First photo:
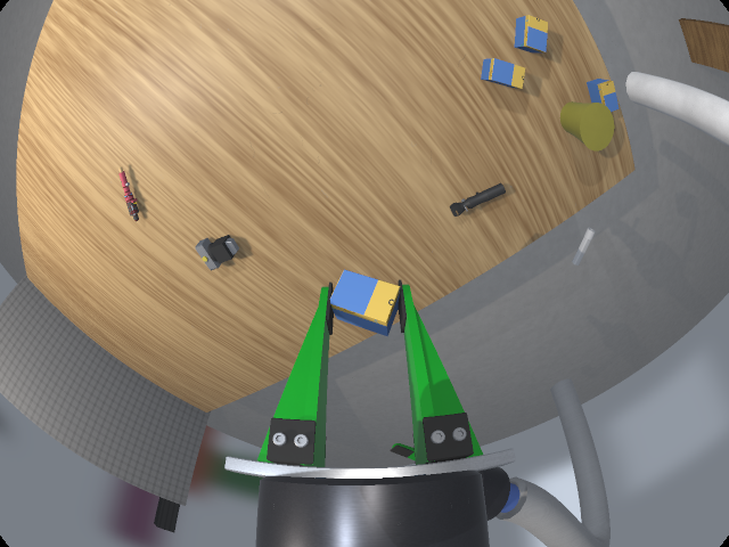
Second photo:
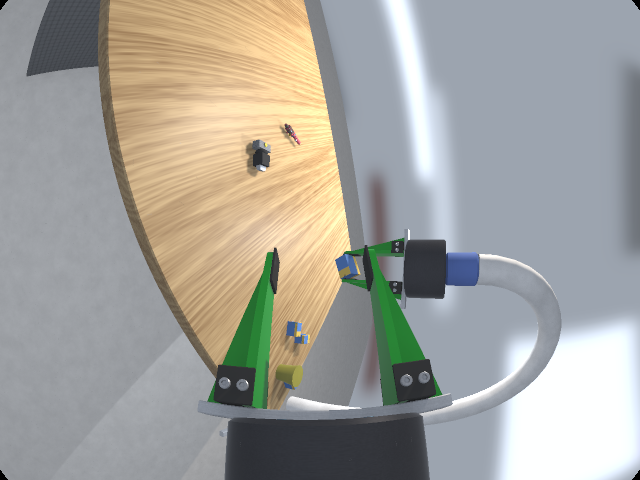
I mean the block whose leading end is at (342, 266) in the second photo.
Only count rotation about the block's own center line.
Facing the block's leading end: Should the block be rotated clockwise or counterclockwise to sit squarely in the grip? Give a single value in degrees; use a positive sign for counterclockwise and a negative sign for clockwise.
-23
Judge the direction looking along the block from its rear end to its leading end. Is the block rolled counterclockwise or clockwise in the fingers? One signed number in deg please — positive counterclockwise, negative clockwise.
-23
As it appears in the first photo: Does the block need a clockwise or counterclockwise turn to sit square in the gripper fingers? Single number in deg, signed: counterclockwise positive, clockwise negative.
+23
